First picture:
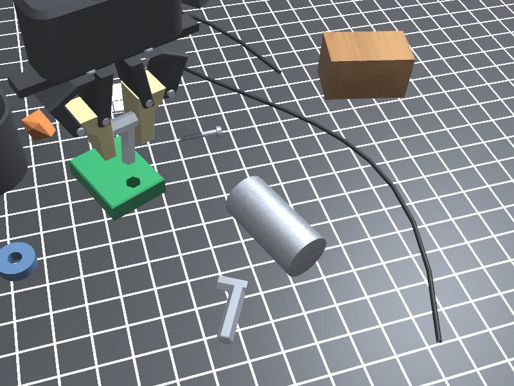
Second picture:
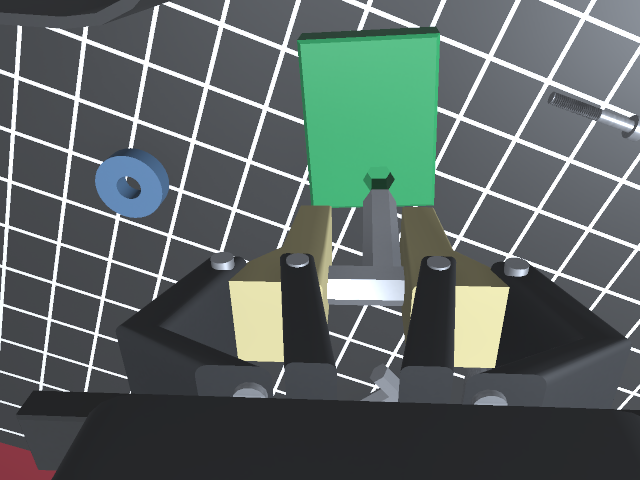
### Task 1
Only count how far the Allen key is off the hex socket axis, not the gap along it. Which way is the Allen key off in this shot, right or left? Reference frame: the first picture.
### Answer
It's off to the left.
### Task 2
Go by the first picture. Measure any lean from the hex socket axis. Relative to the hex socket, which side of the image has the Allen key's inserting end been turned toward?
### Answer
Left
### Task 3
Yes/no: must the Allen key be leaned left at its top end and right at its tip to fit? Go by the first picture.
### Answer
yes
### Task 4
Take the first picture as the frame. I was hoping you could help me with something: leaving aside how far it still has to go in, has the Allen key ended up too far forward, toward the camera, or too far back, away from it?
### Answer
back
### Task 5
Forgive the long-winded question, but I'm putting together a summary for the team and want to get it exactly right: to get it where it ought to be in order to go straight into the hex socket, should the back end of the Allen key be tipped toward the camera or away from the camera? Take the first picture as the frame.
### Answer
Away
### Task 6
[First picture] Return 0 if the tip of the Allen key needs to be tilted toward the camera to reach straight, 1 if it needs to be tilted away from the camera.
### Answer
0
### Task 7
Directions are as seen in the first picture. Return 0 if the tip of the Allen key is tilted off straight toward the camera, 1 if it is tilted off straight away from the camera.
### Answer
1
